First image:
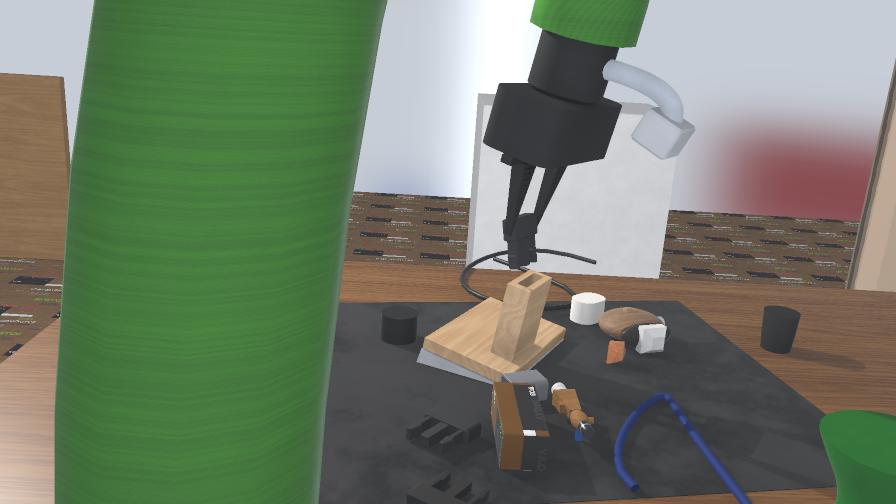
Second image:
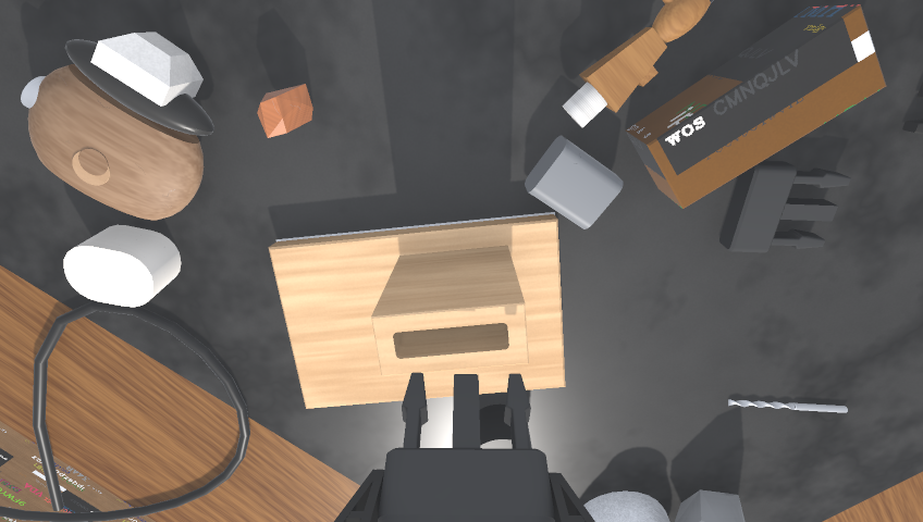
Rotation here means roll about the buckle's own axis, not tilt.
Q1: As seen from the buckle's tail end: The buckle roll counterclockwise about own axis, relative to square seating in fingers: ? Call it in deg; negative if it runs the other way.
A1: -0.2
